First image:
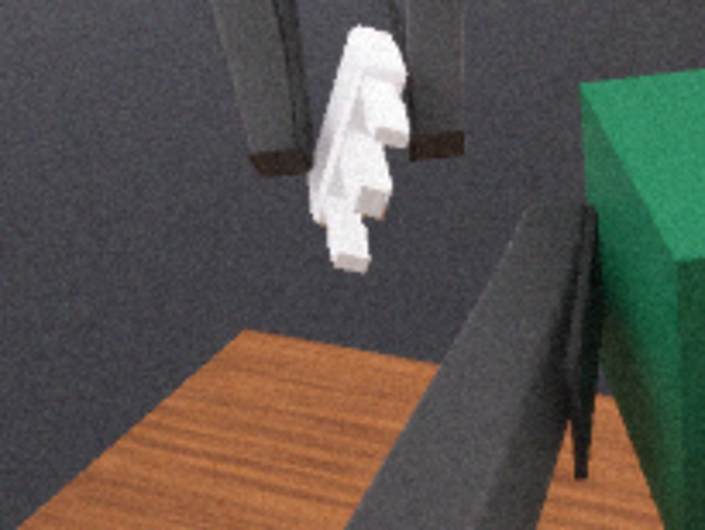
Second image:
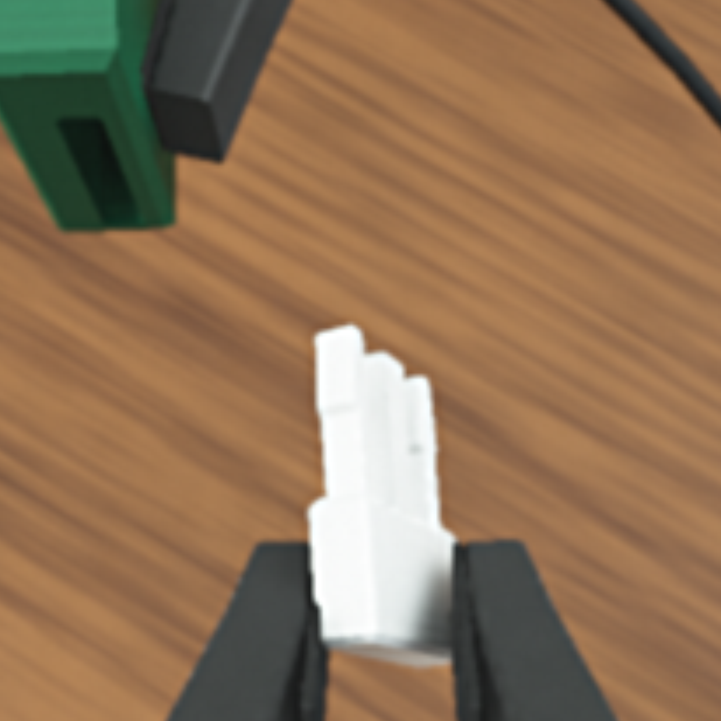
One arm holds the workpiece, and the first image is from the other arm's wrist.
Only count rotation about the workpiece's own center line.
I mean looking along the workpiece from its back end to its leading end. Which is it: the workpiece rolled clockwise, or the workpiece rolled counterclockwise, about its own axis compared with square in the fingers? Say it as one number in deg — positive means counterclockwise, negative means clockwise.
24.2

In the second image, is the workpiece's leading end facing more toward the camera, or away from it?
away
